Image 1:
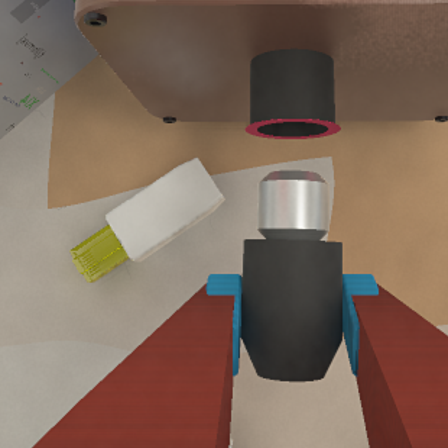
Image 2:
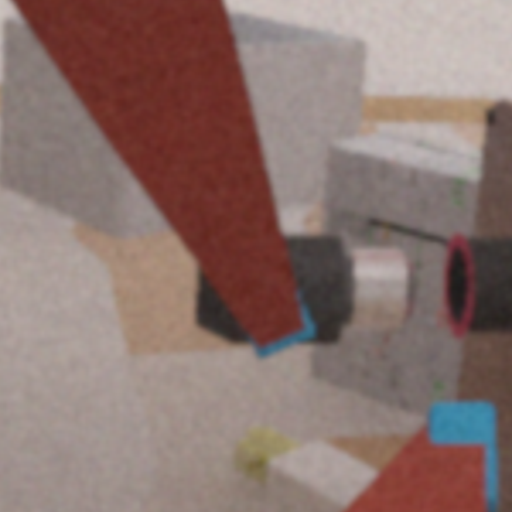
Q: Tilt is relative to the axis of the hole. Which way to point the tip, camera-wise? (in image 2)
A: Away from the camera.
